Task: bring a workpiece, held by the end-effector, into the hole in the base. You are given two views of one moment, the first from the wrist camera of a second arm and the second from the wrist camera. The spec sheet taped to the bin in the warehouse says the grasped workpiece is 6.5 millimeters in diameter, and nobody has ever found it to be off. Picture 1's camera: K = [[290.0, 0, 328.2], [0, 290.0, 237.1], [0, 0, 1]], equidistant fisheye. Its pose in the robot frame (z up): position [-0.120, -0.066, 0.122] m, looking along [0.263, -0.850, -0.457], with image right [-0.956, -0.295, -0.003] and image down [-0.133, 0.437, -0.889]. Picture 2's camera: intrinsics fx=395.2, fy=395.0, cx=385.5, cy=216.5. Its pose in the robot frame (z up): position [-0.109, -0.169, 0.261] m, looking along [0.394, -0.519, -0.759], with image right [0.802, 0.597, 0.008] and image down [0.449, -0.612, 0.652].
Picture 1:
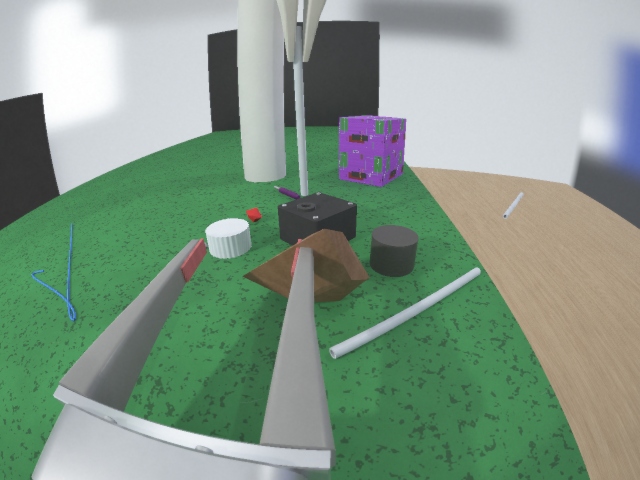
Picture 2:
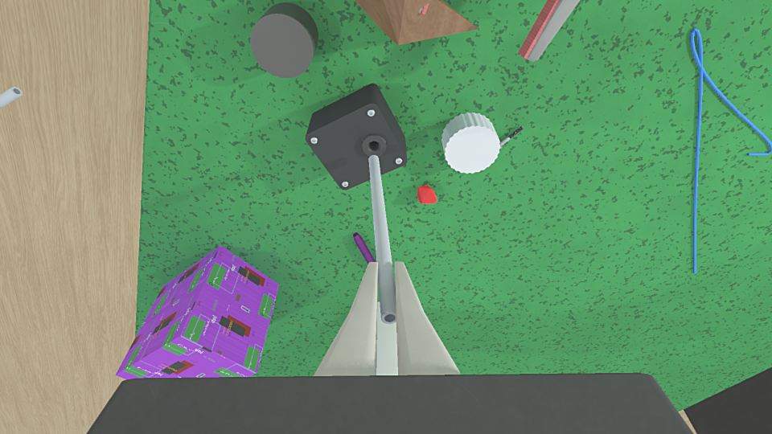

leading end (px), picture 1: x=304, y=194
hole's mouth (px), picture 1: x=306, y=205
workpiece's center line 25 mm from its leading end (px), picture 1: x=303, y=166
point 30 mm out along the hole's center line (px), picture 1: x=305, y=171
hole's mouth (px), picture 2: x=374, y=146
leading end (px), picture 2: x=373, y=159
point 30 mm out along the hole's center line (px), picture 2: x=373, y=172
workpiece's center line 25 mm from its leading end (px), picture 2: x=375, y=177
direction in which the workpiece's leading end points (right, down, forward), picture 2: [-0.07, -0.54, 0.84]
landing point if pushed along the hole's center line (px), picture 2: x=373, y=152
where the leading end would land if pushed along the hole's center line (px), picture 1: x=305, y=203

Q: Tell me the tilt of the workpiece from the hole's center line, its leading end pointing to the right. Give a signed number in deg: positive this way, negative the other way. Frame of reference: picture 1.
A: 1.4

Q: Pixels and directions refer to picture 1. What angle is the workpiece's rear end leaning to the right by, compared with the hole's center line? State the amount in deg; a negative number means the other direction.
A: -1.4

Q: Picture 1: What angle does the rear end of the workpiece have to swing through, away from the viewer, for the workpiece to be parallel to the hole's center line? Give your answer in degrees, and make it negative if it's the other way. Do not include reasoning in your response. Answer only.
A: 8.5

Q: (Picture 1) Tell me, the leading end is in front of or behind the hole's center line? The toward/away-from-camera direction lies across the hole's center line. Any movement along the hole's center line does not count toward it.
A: behind

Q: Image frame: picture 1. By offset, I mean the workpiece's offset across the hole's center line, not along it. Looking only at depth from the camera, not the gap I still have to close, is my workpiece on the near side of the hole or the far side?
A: It's on the far side.

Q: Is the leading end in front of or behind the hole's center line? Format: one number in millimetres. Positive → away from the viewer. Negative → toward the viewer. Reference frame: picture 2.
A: 5

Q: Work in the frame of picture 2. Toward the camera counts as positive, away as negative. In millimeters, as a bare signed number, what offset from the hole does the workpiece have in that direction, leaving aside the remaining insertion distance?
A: -5

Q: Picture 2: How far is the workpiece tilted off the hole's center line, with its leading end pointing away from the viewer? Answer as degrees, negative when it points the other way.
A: 8.1

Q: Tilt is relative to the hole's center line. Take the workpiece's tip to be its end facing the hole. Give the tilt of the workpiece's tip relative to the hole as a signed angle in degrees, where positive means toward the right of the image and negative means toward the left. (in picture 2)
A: -3.1°

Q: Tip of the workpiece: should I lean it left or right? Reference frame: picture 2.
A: Right.
